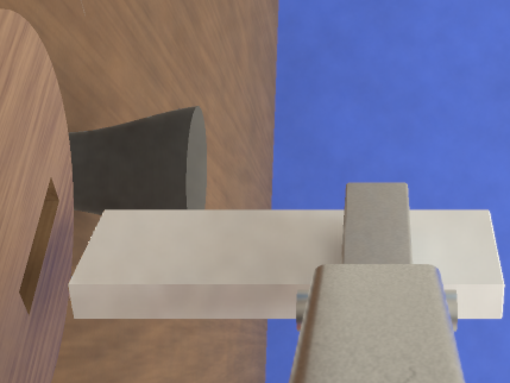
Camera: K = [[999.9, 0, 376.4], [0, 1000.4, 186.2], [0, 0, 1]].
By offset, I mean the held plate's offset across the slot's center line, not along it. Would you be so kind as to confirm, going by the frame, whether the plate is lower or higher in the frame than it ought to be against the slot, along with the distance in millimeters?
Lower, 3 mm

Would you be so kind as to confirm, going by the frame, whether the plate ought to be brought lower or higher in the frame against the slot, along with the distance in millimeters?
Higher, 3 mm

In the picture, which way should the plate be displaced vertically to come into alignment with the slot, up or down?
Up

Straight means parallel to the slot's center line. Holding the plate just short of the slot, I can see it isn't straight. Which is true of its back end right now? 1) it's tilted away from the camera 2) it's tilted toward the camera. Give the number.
2

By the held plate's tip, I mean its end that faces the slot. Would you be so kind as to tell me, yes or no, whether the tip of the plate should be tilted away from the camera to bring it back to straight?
No

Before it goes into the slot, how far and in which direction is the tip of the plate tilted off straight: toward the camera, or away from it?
2° away from the camera
